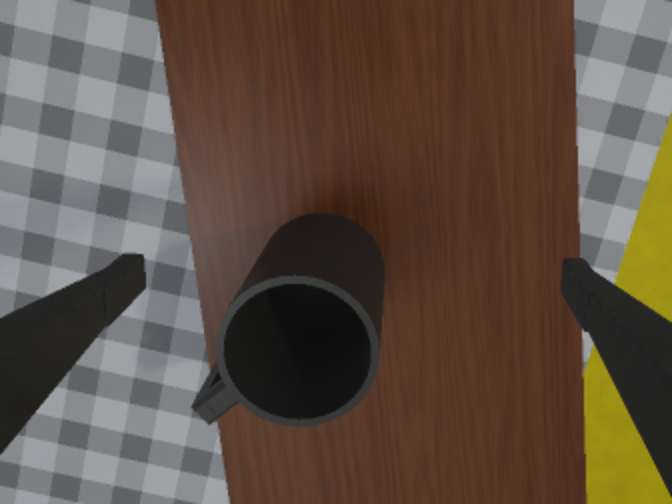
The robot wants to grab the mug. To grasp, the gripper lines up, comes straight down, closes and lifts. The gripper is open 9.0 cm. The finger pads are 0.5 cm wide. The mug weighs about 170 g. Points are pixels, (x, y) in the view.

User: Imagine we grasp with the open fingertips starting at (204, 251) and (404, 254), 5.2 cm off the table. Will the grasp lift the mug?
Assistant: No.
